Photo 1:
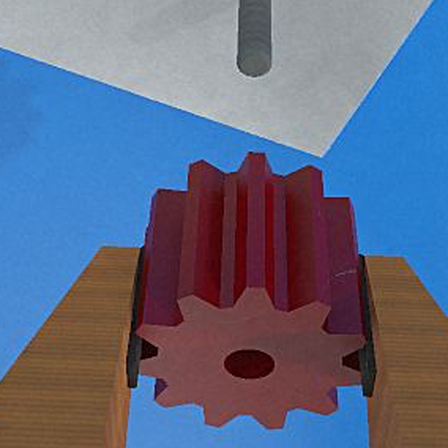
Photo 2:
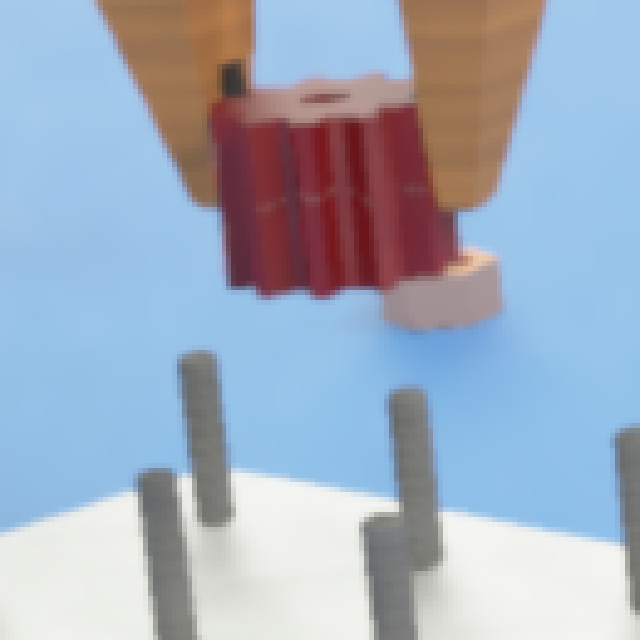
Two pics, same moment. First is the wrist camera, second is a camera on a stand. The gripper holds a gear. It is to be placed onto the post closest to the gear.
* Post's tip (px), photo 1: [254, 66]
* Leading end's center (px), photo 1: [250, 227]
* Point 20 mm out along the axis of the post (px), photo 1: [253, 162]
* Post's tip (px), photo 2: [382, 516]
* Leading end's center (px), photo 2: [343, 270]
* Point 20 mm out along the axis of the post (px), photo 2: [363, 344]
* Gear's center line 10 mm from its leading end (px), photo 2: [333, 182]
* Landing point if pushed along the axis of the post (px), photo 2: [371, 522]
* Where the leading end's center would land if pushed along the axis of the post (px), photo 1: [252, 78]
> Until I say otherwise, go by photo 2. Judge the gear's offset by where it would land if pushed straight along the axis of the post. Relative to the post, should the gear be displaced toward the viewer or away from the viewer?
Away from the viewer
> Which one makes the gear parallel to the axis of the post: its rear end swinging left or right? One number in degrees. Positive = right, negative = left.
0
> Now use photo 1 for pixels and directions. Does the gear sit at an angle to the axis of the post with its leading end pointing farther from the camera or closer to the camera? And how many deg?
0°
